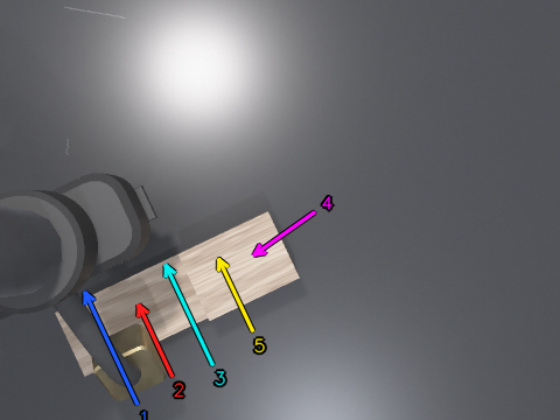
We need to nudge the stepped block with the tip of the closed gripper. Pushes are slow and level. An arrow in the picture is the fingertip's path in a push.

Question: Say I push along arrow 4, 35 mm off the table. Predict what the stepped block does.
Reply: It slides along with almost no turn.
